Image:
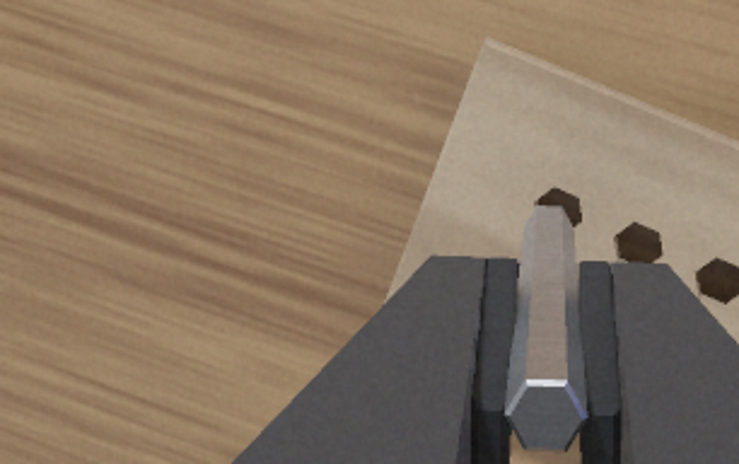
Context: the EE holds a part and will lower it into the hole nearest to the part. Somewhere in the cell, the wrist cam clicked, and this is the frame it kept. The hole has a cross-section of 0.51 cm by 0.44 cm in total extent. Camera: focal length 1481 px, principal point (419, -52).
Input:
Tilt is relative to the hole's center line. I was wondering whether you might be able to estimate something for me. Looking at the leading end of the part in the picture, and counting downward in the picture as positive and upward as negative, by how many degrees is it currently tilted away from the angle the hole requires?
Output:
+4°
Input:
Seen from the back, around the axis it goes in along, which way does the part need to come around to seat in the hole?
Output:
Clockwise
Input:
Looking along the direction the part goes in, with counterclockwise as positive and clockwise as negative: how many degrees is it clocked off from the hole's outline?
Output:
20°
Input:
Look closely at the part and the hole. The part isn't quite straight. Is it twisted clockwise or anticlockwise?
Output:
anticlockwise
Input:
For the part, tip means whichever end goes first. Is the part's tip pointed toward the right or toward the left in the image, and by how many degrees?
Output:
Toward the left, 9°
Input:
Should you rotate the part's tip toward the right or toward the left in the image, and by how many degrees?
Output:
Toward the right, 9°
